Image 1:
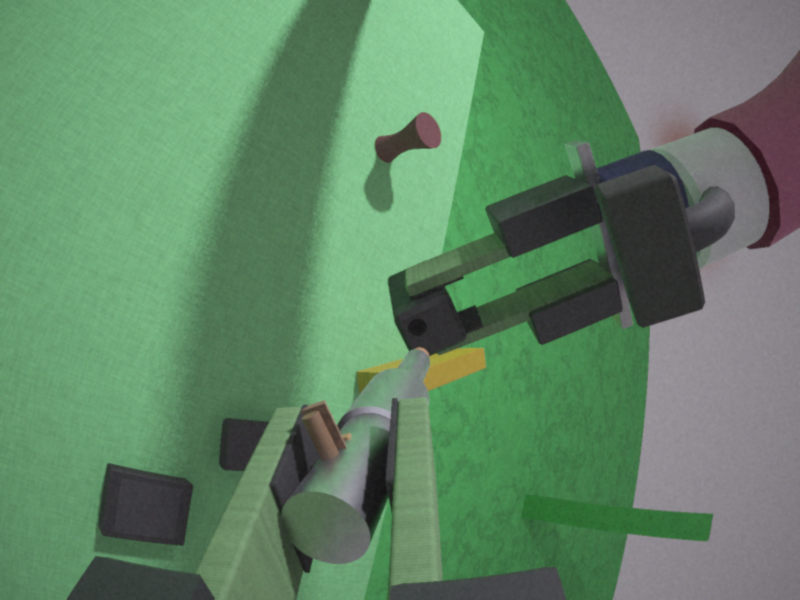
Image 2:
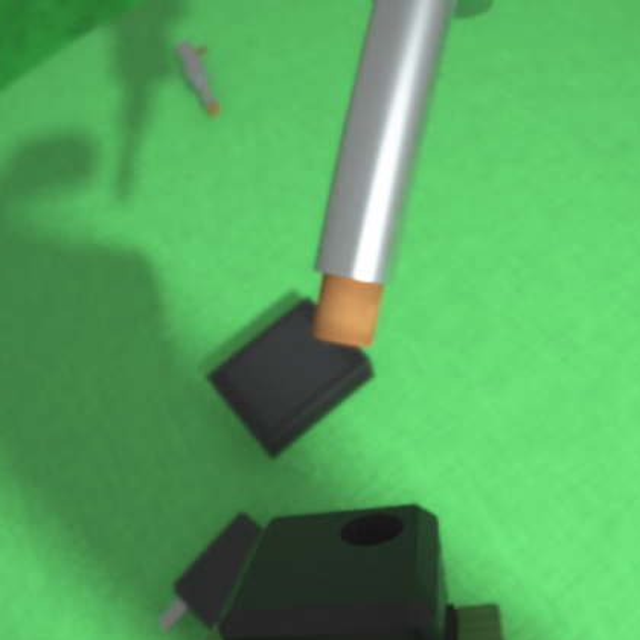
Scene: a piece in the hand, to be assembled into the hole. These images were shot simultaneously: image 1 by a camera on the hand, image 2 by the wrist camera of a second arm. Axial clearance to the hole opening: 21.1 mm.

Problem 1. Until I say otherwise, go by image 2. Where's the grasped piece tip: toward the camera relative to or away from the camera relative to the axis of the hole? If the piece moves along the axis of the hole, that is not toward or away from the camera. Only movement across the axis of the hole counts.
away

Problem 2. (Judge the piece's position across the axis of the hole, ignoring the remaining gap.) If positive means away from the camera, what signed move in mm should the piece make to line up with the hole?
-1.9 mm

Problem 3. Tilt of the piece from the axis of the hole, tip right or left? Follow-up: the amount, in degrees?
19 deg left

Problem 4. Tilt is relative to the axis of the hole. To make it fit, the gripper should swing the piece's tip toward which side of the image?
Right

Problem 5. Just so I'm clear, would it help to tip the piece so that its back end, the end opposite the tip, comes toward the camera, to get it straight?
Yes

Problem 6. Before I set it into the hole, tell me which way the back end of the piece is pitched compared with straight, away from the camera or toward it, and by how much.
Away from the camera by 6°
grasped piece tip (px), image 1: (419, 356)
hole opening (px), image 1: (417, 327)
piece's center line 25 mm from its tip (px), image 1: (407, 380)
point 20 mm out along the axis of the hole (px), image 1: (424, 352)
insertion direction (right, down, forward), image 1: [-0.08, -0.37, 0.93]
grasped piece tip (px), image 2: (341, 340)
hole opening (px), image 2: (371, 529)
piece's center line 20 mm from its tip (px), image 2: (379, 152)
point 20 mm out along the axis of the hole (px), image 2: (342, 355)
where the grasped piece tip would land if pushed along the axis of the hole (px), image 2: (371, 521)
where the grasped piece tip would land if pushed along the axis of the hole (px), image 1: (413, 329)
